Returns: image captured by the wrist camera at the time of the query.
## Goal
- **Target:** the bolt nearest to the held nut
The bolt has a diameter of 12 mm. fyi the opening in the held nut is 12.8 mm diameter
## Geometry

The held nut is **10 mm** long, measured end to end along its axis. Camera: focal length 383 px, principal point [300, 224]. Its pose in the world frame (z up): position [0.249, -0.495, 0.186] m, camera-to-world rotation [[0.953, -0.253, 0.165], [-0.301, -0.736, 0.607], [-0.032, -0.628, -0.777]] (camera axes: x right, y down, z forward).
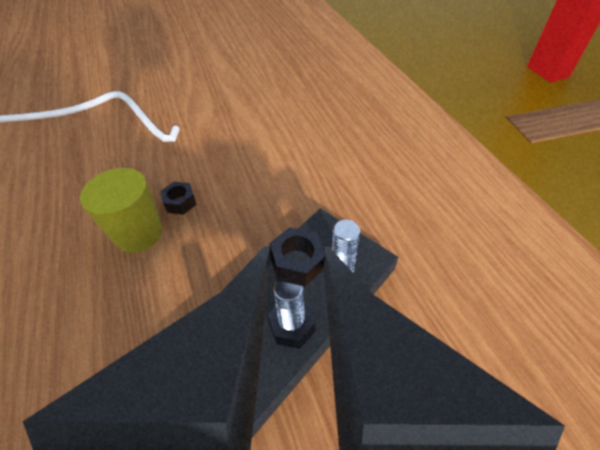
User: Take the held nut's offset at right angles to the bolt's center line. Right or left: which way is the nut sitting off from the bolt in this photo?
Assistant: right
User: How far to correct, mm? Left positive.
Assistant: 4.2 mm
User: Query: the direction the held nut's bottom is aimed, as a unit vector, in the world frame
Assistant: [-0.09, 0.02, -1.00]
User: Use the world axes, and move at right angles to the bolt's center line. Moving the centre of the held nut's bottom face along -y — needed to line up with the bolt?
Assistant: Yes
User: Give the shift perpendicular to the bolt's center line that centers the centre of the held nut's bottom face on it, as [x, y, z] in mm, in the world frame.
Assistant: [-5.7, -6.3, 0.0]
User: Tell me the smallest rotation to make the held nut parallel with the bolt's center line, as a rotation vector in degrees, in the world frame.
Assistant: [-1, -5, 0]
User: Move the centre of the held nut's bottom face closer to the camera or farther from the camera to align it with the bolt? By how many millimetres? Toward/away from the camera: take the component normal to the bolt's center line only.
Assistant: Closer, 7.4 mm
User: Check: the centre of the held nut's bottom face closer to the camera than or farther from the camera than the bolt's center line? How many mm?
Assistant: Farther, 7.4 mm
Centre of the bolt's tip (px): [288, 287]
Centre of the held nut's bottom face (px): [296, 263]
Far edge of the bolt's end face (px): [287, 275]
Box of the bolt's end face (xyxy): [273, 275, 302, 300]
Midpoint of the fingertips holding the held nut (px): [297, 252]
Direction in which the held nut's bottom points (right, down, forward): [-0.06, 0.63, 0.77]
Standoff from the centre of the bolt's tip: 5.1 mm
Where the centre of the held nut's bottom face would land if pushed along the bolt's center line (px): [296, 270]
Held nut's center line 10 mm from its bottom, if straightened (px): [295, 249]
